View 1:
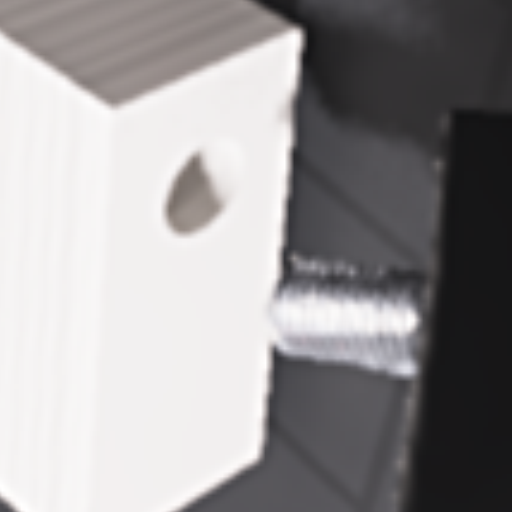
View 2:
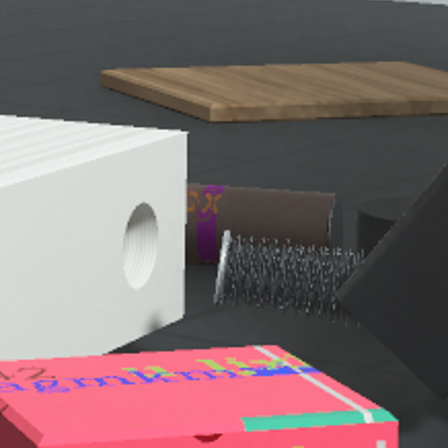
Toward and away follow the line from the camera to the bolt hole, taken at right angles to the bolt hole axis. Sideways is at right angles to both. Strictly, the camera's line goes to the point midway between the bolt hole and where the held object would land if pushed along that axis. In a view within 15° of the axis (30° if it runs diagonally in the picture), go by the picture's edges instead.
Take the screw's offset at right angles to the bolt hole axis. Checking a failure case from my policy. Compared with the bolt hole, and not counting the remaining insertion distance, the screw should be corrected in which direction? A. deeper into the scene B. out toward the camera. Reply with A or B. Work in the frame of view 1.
B
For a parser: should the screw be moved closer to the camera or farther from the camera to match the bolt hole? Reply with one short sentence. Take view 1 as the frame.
It should be moved closer to the camera.
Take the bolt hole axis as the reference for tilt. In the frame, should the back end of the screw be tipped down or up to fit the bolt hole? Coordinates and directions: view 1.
down
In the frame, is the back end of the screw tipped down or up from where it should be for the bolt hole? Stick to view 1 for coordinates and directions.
up
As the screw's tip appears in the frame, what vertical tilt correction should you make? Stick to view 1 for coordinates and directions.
Tip tilted up
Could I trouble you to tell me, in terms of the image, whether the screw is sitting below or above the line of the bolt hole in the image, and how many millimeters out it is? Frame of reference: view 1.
Below, 3.5 mm
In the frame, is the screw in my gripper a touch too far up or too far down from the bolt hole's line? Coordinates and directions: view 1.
down
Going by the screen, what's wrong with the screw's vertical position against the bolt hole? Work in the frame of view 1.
It's low
